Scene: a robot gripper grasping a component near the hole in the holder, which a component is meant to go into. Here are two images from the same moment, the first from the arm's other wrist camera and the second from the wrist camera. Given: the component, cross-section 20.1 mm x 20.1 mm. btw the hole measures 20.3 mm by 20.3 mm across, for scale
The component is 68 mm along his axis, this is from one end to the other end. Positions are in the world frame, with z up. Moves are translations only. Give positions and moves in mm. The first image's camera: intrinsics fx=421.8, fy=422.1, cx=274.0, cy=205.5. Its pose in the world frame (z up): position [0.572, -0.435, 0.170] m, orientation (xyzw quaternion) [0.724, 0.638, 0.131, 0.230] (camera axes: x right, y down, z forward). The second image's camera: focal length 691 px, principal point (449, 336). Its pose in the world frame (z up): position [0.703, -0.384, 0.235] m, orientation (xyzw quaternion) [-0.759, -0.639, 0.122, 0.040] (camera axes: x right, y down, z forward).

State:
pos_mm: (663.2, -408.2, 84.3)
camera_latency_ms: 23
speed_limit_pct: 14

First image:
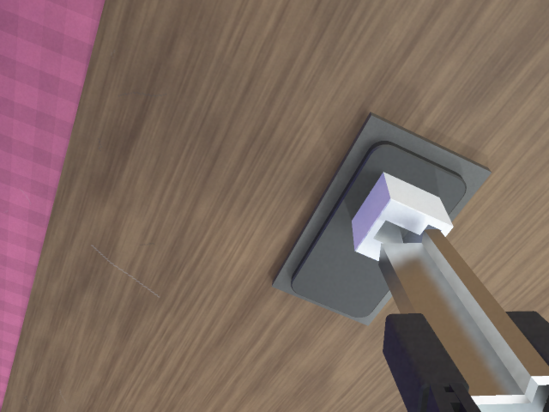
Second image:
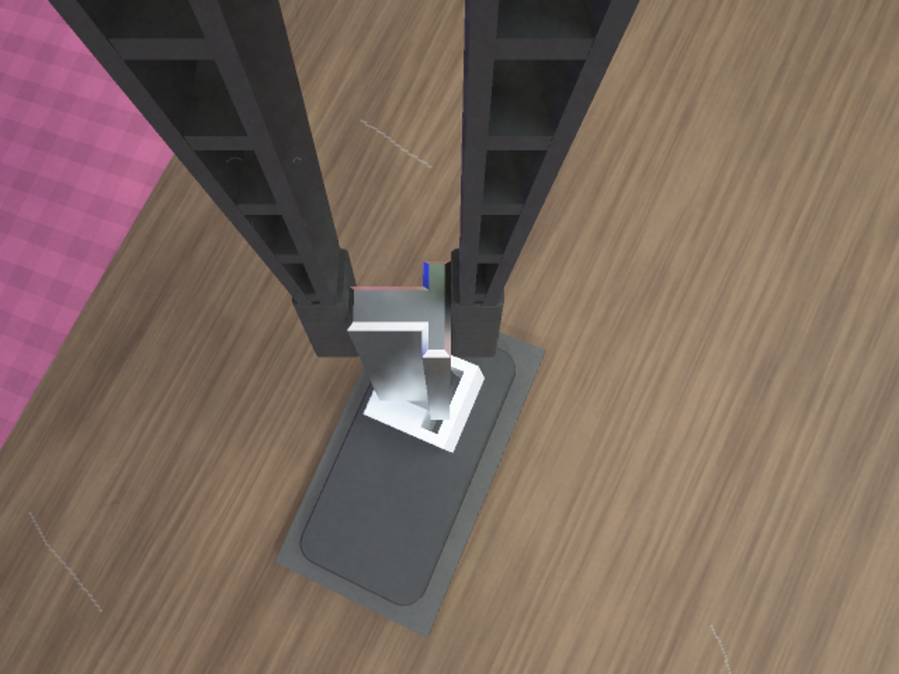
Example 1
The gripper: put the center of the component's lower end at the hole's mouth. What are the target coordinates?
(663.2, -408.2, 76.3)

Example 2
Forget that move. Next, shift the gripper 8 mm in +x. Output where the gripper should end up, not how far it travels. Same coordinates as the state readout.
(671.2, -408.2, 84.3)
